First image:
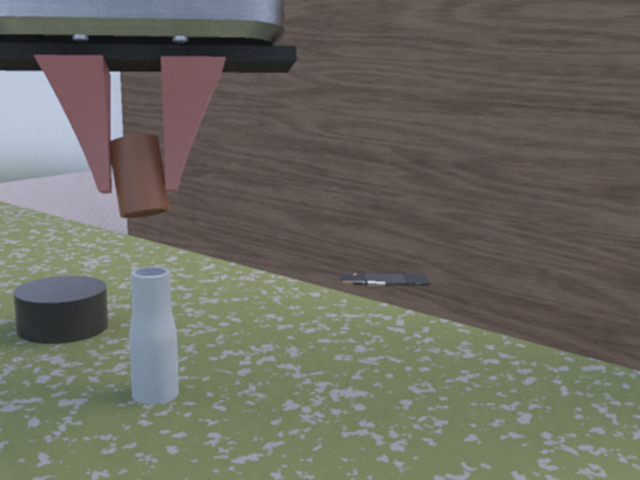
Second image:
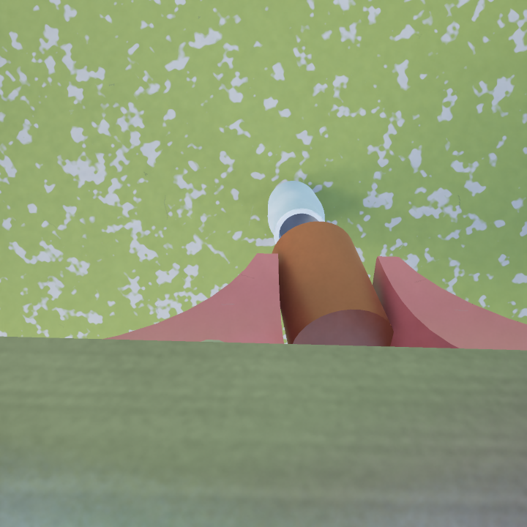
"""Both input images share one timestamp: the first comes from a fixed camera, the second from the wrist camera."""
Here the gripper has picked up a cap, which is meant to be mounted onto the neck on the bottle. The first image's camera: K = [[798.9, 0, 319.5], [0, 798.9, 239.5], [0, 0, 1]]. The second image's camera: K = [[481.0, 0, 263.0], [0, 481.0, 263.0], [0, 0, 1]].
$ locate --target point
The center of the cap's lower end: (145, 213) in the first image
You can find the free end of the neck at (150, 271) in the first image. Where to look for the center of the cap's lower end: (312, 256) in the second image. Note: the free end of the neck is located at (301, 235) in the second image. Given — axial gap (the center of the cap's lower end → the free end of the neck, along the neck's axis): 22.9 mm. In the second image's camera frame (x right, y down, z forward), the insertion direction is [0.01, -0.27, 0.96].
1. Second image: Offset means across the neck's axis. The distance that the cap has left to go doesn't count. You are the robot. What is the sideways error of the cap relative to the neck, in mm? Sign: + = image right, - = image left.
+1.1 mm
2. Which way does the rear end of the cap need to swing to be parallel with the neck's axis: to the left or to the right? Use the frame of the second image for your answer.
Left
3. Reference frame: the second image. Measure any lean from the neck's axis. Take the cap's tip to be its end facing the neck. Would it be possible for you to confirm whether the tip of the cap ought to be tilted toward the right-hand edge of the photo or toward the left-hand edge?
It ought to be tilted toward the right-hand edge.
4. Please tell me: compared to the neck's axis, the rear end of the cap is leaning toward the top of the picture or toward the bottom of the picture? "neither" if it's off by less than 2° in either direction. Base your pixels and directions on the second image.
Down
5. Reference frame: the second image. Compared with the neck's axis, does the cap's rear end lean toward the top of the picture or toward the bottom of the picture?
Down
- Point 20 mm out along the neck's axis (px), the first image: (148, 220)
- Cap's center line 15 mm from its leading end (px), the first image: (138, 174)
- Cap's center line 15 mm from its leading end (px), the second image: (326, 300)
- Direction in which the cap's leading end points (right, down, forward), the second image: [-0.11, -0.59, 0.80]
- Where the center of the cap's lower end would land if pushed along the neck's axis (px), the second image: (305, 234)
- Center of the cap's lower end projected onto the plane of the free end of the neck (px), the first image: (147, 272)
